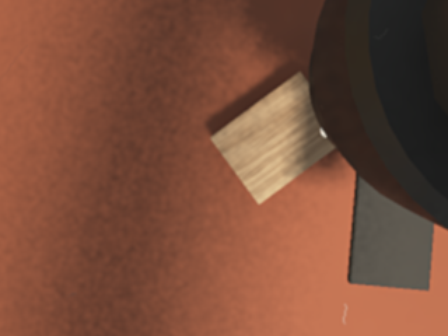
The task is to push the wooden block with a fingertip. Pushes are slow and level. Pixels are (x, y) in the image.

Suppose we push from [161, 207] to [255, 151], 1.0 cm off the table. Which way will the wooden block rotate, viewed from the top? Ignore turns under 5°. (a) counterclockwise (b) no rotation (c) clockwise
b
